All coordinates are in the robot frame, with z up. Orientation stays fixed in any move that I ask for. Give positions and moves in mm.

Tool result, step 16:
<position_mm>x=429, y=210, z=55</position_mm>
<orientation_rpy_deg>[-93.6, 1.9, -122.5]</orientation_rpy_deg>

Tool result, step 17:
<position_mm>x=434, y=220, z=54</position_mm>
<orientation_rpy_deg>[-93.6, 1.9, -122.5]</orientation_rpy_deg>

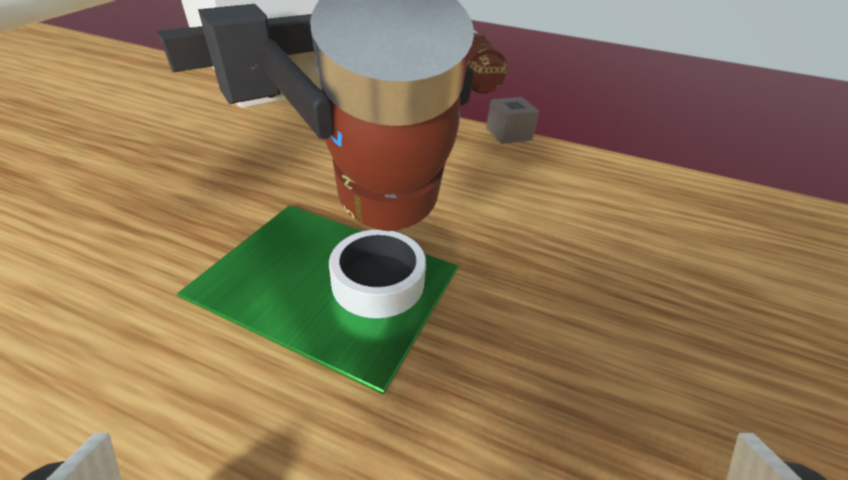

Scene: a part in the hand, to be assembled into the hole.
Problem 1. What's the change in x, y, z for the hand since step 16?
x=5, y=10, z=-1

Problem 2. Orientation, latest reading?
[-93.6, 1.9, -122.5]

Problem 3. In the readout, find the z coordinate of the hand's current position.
54 mm
